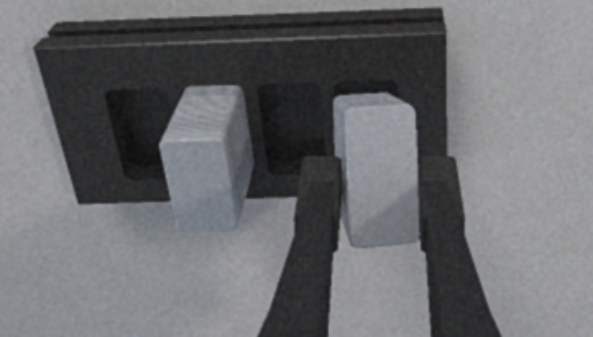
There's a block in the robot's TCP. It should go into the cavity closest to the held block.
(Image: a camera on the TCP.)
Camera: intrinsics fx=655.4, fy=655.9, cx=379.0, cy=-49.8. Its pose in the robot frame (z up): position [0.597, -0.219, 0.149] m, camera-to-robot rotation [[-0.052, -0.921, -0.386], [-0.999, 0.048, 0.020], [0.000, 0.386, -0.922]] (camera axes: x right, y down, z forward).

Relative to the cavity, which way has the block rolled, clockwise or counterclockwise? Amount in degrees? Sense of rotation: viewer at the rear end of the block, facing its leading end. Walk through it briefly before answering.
Across its leading end, its midline runs from (334, 153) to (394, 149)
Matched to the cavity, that would run from (334, 154) to (394, 148)
So it's rolled about 2° clockwise
So: clockwise, 2°

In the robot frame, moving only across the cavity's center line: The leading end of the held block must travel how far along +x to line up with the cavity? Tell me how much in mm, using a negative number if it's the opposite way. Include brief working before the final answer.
Move right ≈ 0.6 mm, along [-0.08, -1.00, 0.00]
Move farther from the camera ≈ 0.2 mm, along [-1.00, 0.08, 0.00]
x: 0.6 × -0.08 + 0.2 × -1.0 = -0.2 mm
So: -0.2

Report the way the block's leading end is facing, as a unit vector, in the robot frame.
[-0.48, 0.18, -0.86]

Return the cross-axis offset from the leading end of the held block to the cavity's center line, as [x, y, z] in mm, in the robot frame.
[-0.3, -0.6, 0.0]

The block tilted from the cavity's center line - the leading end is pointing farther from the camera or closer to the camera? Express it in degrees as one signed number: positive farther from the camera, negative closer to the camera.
30

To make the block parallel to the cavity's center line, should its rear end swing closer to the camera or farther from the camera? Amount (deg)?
farther, 30°

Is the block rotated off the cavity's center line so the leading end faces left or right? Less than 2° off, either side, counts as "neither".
left

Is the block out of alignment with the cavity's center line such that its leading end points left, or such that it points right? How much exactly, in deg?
left, 8°

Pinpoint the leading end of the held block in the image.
(364, 151)

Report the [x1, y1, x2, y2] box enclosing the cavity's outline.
[333, 79, 400, 172]

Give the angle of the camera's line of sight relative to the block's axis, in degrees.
12°

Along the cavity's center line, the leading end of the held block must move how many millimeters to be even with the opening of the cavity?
9.3 mm

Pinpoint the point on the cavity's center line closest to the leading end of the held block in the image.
(367, 152)

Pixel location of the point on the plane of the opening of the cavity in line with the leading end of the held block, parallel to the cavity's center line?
(365, 126)
